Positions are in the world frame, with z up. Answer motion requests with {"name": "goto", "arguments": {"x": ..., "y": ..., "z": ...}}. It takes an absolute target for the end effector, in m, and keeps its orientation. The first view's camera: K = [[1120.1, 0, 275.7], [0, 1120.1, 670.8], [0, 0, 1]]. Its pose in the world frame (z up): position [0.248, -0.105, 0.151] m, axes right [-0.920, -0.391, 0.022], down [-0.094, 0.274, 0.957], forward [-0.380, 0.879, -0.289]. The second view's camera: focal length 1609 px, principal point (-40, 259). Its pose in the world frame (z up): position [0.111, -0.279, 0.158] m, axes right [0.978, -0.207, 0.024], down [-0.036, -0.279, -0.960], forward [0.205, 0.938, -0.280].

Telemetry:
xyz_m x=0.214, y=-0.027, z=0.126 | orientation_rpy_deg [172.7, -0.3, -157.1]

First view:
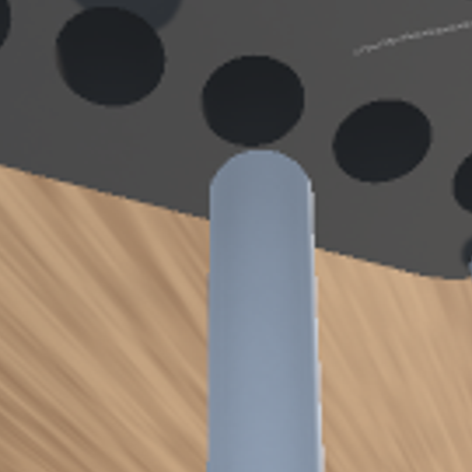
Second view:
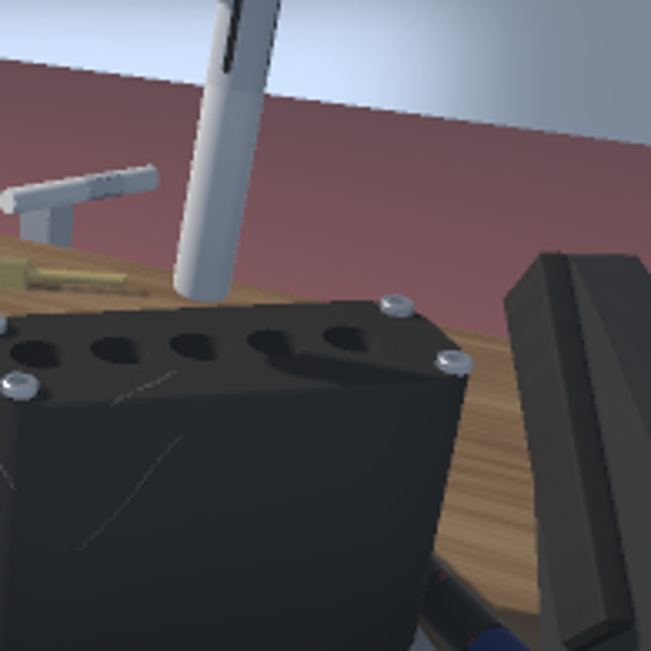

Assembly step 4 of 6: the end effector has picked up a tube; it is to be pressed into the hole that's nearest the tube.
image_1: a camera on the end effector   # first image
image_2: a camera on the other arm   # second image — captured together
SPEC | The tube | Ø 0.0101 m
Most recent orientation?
[172.7, -0.3, -157.1]
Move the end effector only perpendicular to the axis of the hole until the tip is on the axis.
{"name": "goto", "arguments": {"x": 0.215, "y": -0.028, "z": 0.126}}
